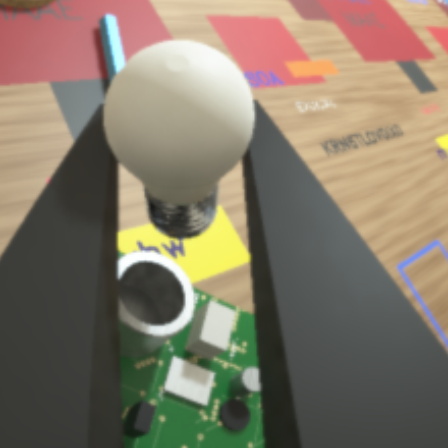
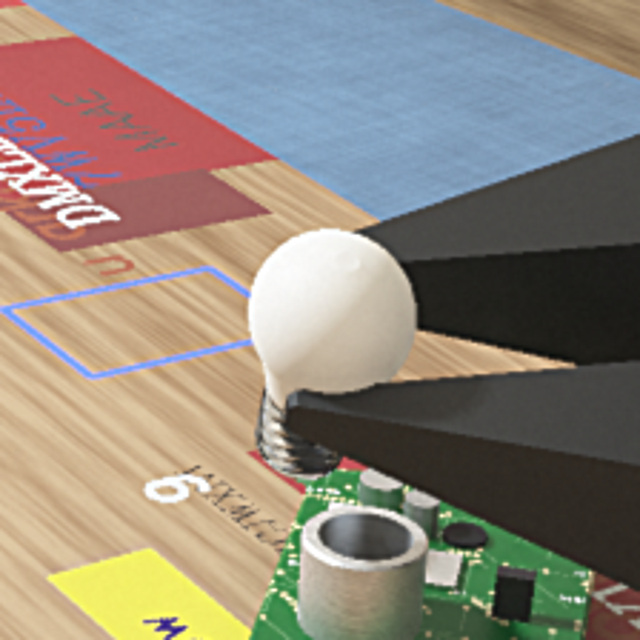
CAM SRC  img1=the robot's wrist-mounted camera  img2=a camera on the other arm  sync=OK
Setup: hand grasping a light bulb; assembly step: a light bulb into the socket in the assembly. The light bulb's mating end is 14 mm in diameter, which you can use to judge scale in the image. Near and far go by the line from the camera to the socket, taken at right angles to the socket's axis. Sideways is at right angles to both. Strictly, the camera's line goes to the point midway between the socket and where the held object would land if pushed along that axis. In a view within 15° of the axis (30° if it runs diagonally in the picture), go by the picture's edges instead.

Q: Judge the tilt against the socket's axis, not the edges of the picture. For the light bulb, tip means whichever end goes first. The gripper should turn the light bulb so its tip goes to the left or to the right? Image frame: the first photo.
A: So the tip goes to the left.
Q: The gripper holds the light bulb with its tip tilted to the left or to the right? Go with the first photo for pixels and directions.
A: The tip is tilted to the right.
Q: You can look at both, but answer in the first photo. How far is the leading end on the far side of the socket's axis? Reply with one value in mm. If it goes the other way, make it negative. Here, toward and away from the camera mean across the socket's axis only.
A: 9
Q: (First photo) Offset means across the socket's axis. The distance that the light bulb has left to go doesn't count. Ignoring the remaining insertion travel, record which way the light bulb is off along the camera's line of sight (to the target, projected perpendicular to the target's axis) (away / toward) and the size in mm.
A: Away, 9 mm
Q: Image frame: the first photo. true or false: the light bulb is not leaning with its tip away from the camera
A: false
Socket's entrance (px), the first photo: x=152, y=292
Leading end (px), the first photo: x=181, y=210
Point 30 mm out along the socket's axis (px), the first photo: x=221, y=222
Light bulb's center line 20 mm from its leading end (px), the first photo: x=179, y=149
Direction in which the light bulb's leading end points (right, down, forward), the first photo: [-0.05, 0.66, 0.75]
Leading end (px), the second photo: x=299, y=444
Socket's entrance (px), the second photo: x=365, y=536
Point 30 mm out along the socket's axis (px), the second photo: x=380, y=355
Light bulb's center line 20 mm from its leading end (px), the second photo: x=322, y=358
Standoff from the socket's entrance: 16 mm
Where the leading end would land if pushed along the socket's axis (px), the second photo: x=294, y=536
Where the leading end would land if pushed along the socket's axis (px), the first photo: x=151, y=245
